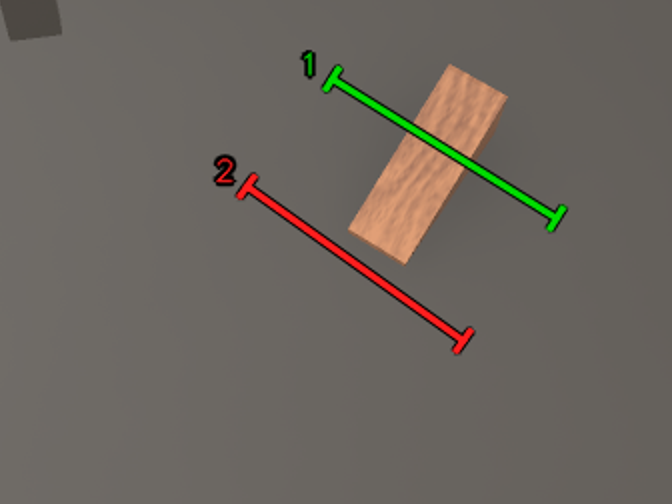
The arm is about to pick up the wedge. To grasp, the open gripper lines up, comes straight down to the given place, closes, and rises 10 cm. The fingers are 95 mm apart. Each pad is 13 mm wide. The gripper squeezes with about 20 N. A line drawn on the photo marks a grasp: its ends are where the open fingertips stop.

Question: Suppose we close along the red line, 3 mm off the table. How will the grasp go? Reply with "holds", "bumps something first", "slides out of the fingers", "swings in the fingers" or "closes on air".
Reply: closes on air
